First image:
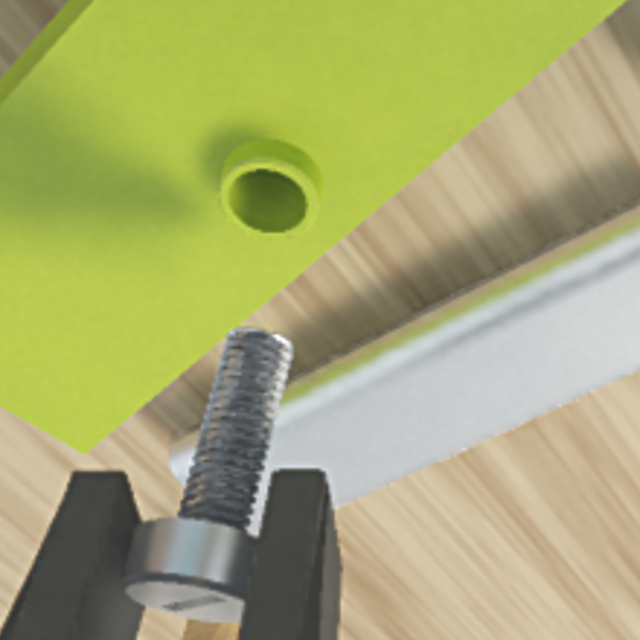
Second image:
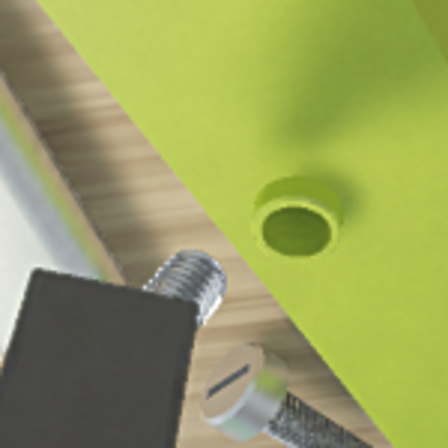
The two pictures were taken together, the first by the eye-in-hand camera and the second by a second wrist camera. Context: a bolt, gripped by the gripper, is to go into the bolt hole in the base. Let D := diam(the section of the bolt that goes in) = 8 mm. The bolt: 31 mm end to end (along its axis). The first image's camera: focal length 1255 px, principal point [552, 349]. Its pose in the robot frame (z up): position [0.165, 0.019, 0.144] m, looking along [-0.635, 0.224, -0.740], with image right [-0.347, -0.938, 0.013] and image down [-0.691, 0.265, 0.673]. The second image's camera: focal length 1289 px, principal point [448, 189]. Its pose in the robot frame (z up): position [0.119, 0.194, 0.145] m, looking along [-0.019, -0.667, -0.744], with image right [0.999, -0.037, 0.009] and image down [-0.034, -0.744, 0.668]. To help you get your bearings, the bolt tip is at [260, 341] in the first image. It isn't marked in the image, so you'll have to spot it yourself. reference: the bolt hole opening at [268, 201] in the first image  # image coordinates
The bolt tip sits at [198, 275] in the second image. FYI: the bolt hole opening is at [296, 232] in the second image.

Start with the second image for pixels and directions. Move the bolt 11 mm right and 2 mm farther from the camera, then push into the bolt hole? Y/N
No. Tilt the bolt's back end 19° right and 10° farther from the camera, pivoting on its tip. Then make that move, and slide it straight in.
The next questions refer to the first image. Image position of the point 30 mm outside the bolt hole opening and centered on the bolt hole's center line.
[221, 379]
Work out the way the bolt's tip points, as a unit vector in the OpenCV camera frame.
[0.12, -0.88, 0.47]
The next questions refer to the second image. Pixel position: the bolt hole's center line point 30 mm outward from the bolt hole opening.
[275, 418]
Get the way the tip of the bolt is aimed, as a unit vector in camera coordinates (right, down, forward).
[0.27, -0.46, 0.85]
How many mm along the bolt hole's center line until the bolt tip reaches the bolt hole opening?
12 mm
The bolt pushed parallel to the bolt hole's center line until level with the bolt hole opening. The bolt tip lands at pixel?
[211, 208]
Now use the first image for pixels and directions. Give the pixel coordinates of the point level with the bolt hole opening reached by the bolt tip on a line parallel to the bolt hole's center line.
[275, 277]
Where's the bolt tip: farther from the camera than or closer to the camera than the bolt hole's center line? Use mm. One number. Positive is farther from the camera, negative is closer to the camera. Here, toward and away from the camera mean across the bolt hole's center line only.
11
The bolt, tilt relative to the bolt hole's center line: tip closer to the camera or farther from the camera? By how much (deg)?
21° closer
